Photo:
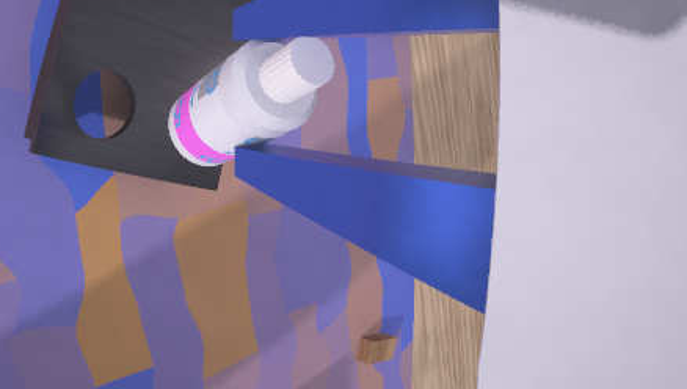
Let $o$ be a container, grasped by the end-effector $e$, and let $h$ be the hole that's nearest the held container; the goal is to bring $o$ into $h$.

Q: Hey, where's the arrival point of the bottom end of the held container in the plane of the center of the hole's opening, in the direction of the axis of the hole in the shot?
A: [134, 118]

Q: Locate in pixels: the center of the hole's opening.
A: [105, 104]

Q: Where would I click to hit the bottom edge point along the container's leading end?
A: [202, 160]

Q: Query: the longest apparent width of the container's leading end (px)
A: 64 px

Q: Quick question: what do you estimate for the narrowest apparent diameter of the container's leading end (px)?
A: 55 px

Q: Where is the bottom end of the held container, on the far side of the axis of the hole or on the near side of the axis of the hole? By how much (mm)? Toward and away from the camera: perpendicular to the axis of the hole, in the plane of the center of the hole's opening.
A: Far side, 11 mm

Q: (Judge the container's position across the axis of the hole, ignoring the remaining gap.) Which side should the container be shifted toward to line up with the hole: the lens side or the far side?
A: the lens side

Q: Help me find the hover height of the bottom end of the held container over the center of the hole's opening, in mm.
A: 40 mm

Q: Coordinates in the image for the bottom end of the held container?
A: [202, 129]

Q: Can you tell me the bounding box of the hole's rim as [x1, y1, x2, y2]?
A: [73, 69, 135, 139]

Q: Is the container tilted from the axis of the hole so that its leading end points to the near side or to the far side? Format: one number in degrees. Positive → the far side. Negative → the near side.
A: 12.9

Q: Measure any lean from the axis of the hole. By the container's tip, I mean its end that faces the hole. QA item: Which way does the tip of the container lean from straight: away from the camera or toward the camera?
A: The tip leans 12.9° away from the camera.

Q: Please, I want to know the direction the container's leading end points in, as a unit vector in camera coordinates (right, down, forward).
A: [-0.56, 0.33, 0.77]

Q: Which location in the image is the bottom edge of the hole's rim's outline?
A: [100, 139]

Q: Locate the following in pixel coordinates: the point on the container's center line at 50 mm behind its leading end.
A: [304, 64]

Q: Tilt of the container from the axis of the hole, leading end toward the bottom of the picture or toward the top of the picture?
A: Down
